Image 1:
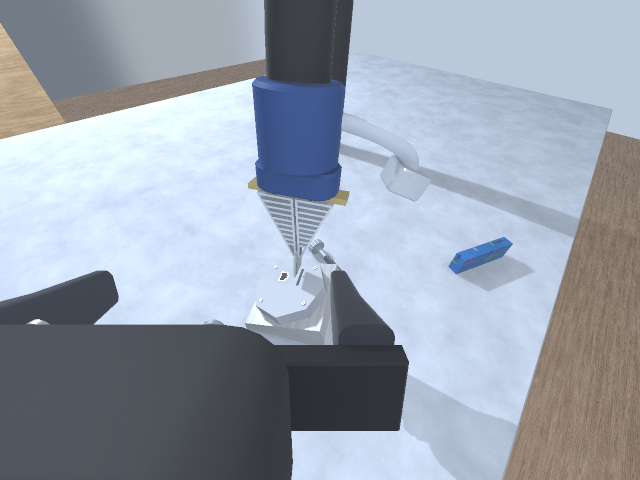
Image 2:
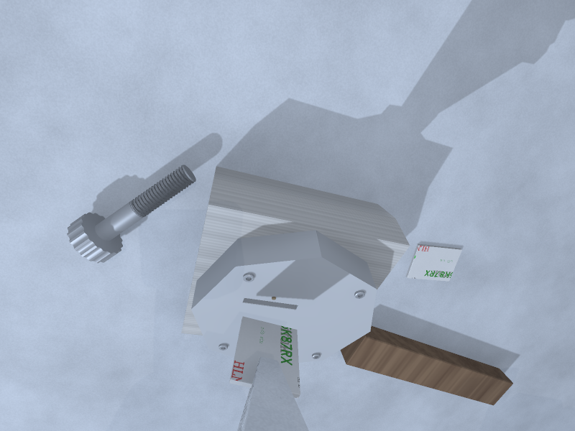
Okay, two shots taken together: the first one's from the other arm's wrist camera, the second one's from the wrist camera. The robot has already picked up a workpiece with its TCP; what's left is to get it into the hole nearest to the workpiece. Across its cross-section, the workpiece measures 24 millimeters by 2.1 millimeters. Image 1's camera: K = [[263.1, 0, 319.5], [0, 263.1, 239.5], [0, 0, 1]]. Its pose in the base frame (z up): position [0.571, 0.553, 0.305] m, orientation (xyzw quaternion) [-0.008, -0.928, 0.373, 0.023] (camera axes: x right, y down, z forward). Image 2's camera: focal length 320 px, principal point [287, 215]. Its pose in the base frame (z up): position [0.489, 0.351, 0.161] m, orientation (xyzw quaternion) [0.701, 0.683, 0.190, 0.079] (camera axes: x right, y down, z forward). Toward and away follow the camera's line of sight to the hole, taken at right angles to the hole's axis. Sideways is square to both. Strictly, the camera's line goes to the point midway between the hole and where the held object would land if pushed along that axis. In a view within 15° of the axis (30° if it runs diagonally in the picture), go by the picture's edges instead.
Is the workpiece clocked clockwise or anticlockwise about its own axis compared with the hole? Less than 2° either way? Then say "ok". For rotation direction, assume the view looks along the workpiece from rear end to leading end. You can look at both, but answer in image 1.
ok
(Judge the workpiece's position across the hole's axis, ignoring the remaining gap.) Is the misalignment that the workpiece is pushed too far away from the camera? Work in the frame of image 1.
Yes
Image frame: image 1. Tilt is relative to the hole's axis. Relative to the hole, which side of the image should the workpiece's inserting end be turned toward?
Right
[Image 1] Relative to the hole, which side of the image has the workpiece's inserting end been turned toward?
Left
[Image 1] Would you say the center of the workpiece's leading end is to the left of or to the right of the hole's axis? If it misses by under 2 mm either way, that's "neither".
neither
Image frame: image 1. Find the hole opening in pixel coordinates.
[300, 276]
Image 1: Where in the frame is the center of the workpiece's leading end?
[297, 270]
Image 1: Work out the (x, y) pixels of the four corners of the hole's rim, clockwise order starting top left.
[301, 268], [304, 268], [298, 285], [295, 285]
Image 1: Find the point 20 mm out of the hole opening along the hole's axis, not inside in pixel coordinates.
[294, 266]
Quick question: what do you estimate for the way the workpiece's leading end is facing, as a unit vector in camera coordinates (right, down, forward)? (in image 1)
[-0.06, 0.79, 0.61]
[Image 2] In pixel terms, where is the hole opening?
[271, 304]
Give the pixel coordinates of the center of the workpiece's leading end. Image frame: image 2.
[269, 324]
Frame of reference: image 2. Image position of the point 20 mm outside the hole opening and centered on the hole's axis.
[272, 345]
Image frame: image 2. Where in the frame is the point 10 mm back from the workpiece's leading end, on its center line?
[268, 341]
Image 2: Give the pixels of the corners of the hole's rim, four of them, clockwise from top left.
[244, 298], [298, 305], [296, 309], [242, 302]
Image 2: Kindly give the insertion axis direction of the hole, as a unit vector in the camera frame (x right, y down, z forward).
[-0.07, -0.62, 0.78]
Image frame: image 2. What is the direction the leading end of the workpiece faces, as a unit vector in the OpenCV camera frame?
[-0.01, -0.35, 0.94]
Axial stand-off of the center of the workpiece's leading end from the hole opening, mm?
10.6 mm
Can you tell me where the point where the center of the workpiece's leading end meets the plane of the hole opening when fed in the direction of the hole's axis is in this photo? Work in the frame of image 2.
[268, 303]
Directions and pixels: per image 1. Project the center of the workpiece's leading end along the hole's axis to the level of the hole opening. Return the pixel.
[300, 276]
